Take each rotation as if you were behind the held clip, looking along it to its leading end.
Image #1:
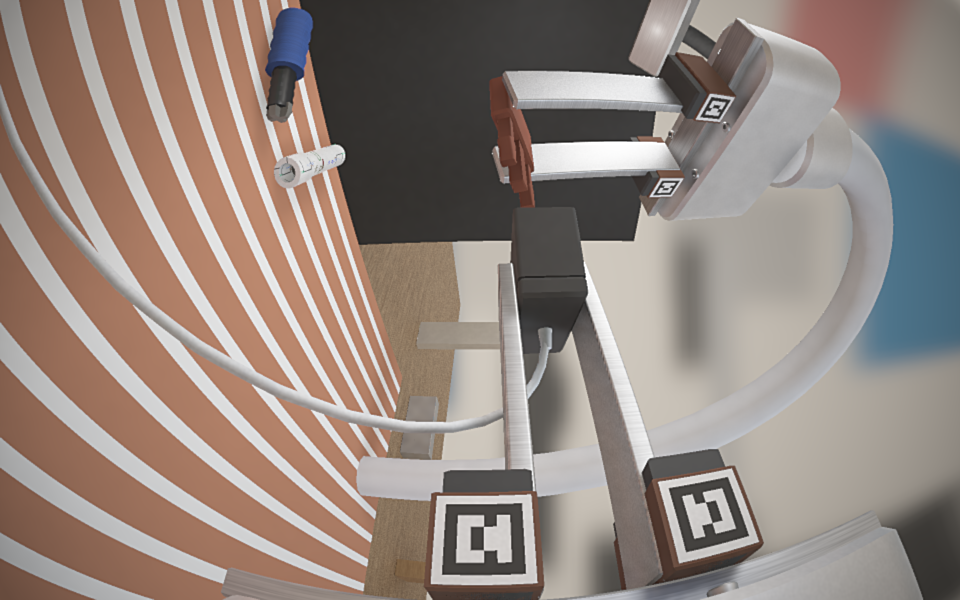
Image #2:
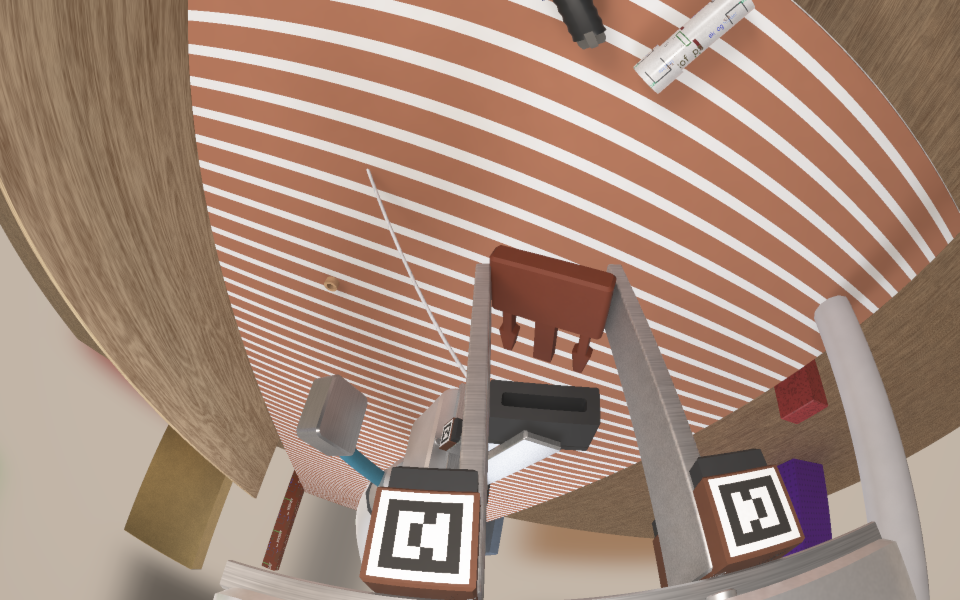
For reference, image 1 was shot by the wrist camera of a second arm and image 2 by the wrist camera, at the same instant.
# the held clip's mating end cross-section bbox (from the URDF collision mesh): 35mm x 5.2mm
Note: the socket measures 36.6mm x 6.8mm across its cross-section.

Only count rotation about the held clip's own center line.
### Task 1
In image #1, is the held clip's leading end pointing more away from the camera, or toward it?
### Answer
toward
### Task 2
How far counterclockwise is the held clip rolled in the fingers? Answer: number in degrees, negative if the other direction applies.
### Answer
-24
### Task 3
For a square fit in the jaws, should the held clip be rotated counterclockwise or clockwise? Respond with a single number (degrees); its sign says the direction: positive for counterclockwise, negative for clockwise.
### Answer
24
